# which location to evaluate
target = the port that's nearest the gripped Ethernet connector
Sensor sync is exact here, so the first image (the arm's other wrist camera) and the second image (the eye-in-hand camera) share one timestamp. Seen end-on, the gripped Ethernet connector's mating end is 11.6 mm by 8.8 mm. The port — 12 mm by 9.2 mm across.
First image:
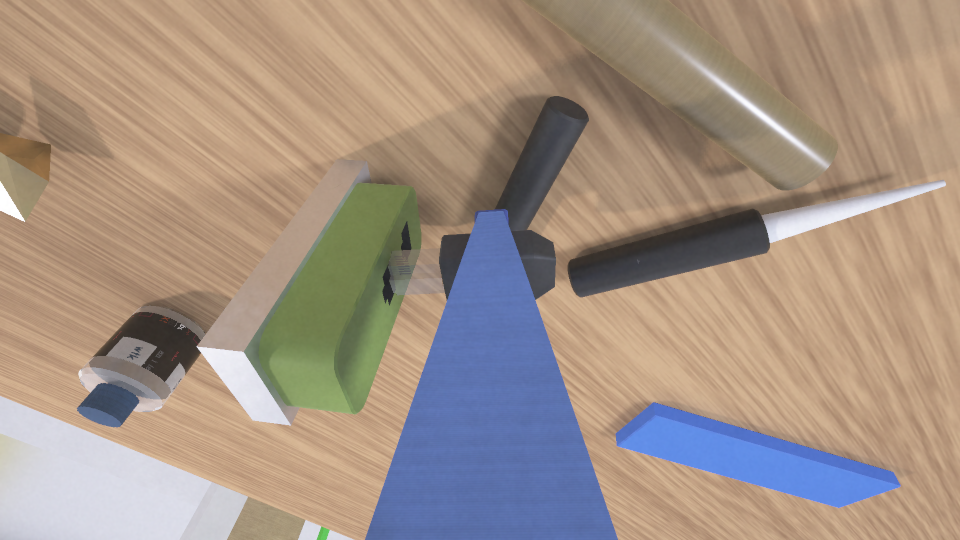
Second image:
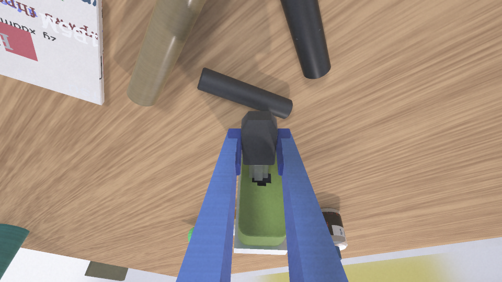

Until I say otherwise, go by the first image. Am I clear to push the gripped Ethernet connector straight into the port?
No. Swing the gripped Ethernet connector's rear end 8 degrees down in the image, pivoting on its tip. Shift the gripped Ethernet connector 3.0 mm down in the image. Then slide it straight in.
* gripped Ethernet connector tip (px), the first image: (393, 273)
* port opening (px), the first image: (389, 283)
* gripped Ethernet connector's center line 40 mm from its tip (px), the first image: (531, 266)
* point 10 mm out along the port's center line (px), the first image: (423, 286)
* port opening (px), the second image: (261, 177)
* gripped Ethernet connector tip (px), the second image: (258, 173)
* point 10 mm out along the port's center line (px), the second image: (263, 169)
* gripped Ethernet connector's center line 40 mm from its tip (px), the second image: (259, 125)
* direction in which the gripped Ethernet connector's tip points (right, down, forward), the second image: [0.01, 0.73, 0.68]
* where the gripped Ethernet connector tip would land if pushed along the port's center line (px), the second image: (258, 174)
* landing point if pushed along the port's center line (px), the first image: (390, 273)
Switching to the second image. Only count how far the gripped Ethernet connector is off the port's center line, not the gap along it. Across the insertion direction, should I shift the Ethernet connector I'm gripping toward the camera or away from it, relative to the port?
I should shift it toward the camera.
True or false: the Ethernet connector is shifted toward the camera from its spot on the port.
False
